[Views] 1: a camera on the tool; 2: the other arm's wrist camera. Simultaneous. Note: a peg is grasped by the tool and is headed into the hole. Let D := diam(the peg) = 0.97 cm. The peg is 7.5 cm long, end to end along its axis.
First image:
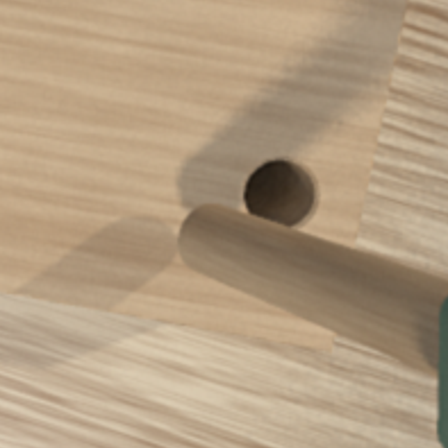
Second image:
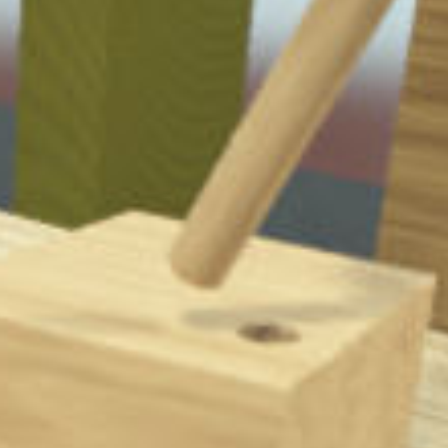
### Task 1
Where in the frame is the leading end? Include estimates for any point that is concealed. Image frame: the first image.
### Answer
(203, 236)
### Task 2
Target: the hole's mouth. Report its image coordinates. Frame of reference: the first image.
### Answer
(280, 195)
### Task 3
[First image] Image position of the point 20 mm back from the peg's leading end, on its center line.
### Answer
(295, 271)
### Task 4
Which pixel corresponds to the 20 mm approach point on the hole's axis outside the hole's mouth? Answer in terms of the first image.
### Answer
(313, 218)
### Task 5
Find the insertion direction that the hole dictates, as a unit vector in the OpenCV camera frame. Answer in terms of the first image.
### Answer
[0.04, -0.11, 0.99]
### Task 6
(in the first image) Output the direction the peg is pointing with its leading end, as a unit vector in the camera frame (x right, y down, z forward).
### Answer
[-0.37, -0.15, 0.92]
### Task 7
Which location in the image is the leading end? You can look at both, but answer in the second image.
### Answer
(191, 274)
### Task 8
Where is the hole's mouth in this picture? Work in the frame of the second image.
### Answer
(267, 332)
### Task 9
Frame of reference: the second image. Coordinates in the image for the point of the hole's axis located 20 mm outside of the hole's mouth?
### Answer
(283, 205)
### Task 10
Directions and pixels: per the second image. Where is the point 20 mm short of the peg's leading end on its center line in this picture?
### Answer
(256, 163)
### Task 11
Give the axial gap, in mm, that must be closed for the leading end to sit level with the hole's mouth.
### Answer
8 mm
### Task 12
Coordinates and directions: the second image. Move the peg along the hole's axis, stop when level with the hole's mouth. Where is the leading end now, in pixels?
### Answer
(186, 327)
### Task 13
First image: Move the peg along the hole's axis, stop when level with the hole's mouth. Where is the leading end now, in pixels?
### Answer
(195, 225)
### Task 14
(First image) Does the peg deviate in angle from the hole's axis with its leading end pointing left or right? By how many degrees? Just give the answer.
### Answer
left, 25°
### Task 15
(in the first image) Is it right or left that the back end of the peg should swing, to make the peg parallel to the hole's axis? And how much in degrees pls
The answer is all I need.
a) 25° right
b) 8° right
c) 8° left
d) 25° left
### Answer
d
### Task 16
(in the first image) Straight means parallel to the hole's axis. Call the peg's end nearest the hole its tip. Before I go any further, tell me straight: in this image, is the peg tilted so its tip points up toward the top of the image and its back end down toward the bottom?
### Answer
Yes
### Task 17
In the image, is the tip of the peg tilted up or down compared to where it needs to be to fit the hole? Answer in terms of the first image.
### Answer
up
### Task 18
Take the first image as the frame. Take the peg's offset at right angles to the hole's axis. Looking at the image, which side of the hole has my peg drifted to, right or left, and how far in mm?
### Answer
Left, 12 mm
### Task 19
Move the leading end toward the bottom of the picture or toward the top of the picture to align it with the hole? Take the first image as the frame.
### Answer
up
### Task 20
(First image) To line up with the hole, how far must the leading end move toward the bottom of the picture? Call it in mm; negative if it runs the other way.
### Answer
-5
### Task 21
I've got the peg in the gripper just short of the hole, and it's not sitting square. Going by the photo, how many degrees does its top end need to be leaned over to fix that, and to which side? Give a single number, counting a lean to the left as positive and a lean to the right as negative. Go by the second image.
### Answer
23°
